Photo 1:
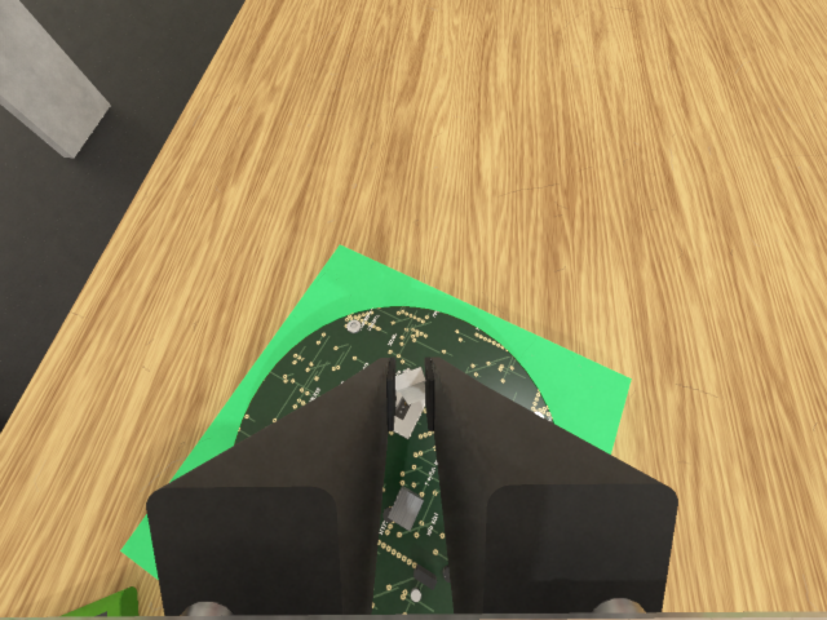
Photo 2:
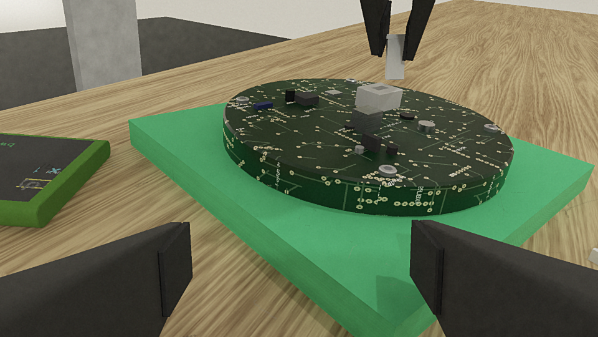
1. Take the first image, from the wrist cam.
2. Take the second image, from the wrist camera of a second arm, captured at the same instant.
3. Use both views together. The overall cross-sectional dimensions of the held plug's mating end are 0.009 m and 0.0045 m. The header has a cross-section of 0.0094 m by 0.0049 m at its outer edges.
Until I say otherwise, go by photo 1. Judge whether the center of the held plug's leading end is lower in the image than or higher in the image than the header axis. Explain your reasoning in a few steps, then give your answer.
Tip at [417, 395], header at [403, 406]
Gap along the axis ≈ 4.7 mm
Pushed straight in, it lands at [417, 397]
Its miss has a component of 9.3 px up in the image
Scale that way ≈ 2.49 px/mm
Offset = 9.3 / 2.49 = 3.7 mm
Answer: Higher
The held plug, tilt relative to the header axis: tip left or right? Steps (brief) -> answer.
Tip at [417, 395]
20 mm back along its center line: [409, 381]
If it were straight, that would be at [418, 387]
The difference has a component of 8.8 px left
At about 2.9 px/mm, that's 8.8 / 2.9 = 3.0 mm
Its upper end leans asin(3.0 / 20) = 9° that way, so its tip points right
Answer: Right
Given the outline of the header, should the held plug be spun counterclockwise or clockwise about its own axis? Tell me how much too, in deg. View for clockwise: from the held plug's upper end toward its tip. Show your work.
Across its tip, its midline runs from [407, 399] to [428, 392]
Matched to the header, that would run from [412, 406] to [422, 385]
So it's rolled about 44° clockwise
Answer: 44 degrees counterclockwise
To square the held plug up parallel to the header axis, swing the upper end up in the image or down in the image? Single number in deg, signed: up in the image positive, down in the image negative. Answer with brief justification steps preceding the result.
Tip at [417, 395]
20 mm back along its center line: [409, 381]
If it were straight, that would be at [418, 387]
The difference has a component of 6.3 px up in the image
At about 2.91 px/mm, that's 6.3 / 2.91 = 2.2 mm
Its upper end leans asin(2.2 / 20) = 6° that way, so its tip points down in the image
Answer: -6
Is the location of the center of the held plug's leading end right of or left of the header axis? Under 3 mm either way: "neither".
Right
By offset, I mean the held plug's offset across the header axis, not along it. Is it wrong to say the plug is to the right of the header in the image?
No
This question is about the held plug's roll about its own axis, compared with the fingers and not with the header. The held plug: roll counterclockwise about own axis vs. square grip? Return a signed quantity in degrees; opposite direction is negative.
17
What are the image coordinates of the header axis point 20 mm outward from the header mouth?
[401, 400]
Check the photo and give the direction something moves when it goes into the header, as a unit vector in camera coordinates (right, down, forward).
[0.01, 0.38, 0.93]
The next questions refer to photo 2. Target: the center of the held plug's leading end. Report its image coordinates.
[394, 79]
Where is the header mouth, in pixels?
[380, 87]
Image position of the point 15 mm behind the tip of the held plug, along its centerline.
[395, 49]
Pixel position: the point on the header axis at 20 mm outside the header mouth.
[387, 49]
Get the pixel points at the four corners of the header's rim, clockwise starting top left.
[371, 87], [382, 85], [389, 88], [378, 90]
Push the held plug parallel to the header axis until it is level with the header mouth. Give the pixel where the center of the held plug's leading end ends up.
[392, 88]
